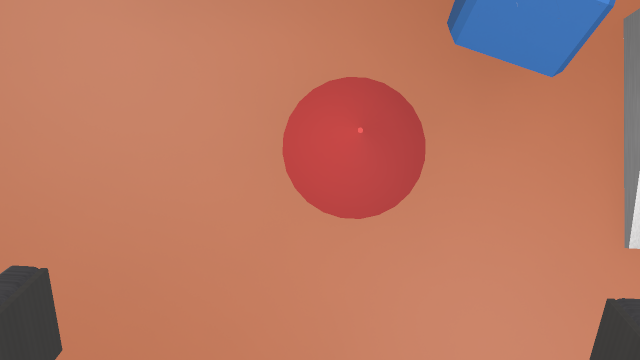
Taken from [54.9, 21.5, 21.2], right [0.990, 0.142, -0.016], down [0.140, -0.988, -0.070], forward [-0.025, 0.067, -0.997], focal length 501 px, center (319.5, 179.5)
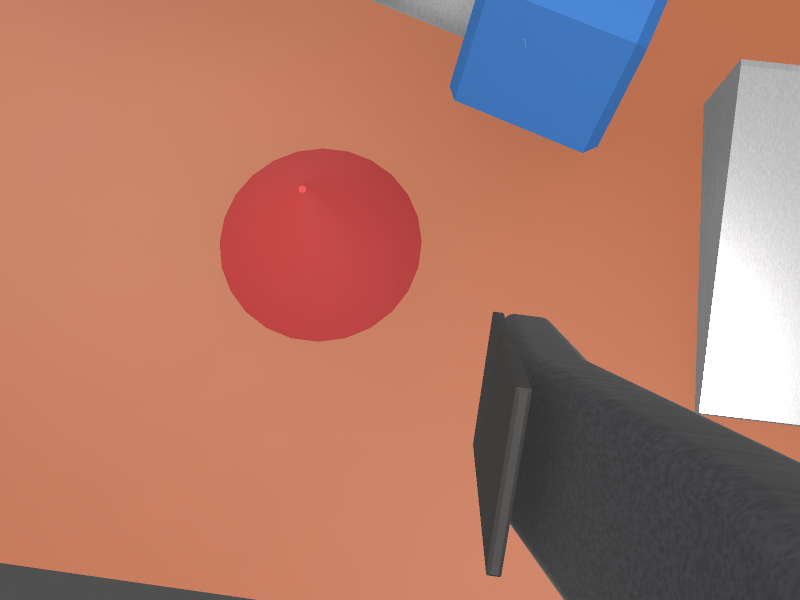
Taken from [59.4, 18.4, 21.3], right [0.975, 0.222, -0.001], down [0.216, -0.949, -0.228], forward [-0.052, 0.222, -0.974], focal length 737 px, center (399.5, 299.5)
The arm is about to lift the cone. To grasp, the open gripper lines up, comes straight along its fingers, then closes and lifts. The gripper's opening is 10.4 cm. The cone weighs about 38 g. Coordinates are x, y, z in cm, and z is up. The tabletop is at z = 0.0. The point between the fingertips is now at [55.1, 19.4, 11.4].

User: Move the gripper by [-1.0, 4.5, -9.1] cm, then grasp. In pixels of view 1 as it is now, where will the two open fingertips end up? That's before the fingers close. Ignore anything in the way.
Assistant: [181, 143] and [453, 156]

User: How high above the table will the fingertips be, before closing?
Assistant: 2.2 cm

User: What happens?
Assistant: It slips out of the fingers as they lift.
